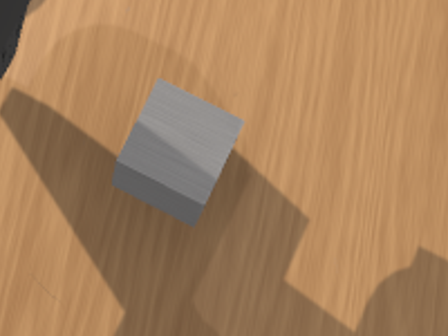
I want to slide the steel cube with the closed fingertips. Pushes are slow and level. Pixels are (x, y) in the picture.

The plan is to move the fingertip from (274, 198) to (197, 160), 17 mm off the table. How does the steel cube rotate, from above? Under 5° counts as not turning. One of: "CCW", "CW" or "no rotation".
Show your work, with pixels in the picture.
In the picture, it goes mostly left.
The center of mass is at (176, 153).
The push's line passes through the center of mass.
Pushing left, through the center of mass, slides it with almost no turn.
Answer: no rotation
